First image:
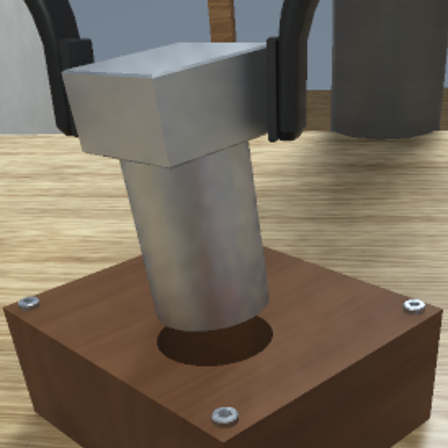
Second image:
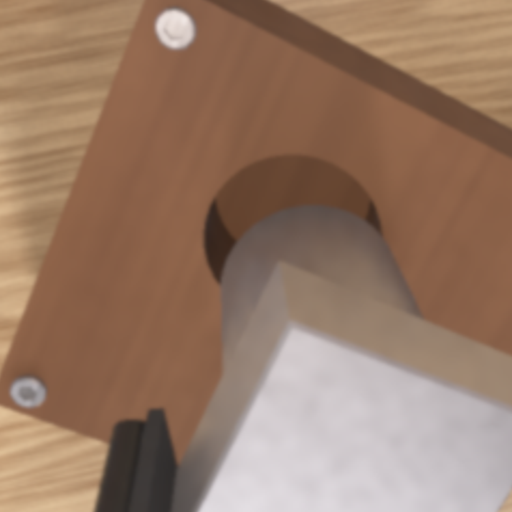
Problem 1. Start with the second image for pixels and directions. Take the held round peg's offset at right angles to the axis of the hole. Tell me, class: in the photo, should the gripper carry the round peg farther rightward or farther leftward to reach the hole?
It should carry it farther leftward.
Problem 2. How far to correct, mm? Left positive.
3 mm
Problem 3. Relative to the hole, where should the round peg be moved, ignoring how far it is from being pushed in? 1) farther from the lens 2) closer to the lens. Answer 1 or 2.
2
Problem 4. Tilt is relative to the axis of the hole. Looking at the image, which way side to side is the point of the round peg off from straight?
Left
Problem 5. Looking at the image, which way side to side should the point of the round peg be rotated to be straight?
Right
